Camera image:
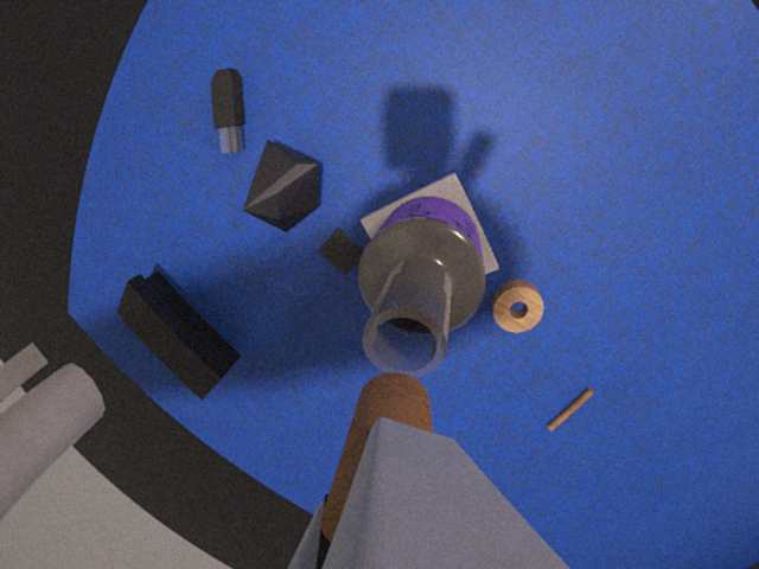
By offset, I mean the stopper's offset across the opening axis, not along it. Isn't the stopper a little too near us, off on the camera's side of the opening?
No

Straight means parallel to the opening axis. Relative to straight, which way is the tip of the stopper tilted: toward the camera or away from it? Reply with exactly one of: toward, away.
away

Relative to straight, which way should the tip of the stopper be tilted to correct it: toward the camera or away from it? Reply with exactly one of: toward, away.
toward

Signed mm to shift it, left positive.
1.4 mm

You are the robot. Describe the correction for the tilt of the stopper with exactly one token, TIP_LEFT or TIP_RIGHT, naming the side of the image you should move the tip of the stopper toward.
TIP_RIGHT
